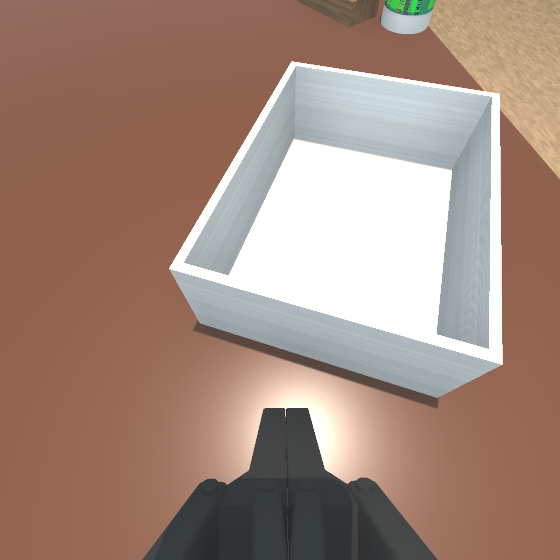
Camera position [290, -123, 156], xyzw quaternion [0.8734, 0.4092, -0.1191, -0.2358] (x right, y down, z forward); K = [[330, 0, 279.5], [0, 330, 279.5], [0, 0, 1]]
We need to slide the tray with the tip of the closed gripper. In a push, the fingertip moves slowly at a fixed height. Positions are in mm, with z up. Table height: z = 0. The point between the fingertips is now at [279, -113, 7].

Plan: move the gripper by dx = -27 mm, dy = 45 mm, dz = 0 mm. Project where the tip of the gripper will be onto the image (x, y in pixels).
[321, 321]

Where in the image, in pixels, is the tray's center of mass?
[351, 215]

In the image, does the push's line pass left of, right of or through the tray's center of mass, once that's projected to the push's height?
Through it

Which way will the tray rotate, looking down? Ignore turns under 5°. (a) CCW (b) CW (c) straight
c

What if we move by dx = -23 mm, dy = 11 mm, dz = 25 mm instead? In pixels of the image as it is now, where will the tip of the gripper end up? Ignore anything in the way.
[269, 355]

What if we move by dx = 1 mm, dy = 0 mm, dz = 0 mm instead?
[287, 435]
